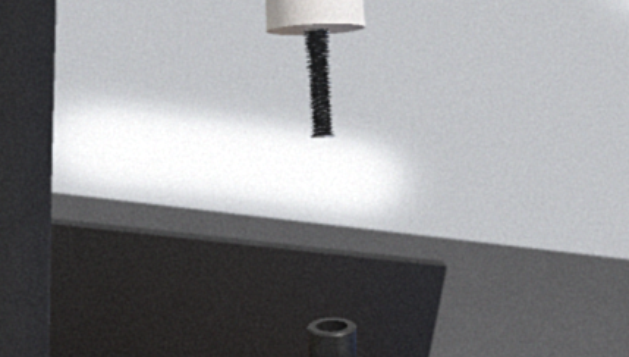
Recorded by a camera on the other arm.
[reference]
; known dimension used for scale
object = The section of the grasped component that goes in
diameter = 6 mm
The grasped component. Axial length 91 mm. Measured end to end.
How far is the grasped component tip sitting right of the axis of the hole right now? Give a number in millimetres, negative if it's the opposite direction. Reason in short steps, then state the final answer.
Tip at (322, 137), hole at (331, 325)
Gap along the axis ≈ 43.3 mm
Pushed straight in, it lands at (326, 317)
Its miss has a component of 4.9 px left
Scale that way ≈ 4.16 px/mm
Offset = 4.9 / 4.16 = 1.2 mm
So: -1.2
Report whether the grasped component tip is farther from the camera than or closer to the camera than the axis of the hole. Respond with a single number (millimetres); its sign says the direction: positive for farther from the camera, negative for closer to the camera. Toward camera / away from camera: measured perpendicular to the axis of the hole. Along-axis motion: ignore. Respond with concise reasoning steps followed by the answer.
Tip at (322, 137), hole at (331, 325)
Gap along the axis ≈ 43.3 mm
Pushed straight in, it lands at (326, 317)
Its miss has a component of 8.7 px farther from the camera
Scale that way ≈ 1.47 px/mm
Offset = 8.7 / 1.47 = 5.9 mm
So: 5.9
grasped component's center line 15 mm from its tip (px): (318, 67)
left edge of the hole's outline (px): (315, 326)
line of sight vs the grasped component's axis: 88°
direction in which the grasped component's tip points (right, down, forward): [0.05, 0.97, 0.25]
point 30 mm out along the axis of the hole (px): (329, 200)
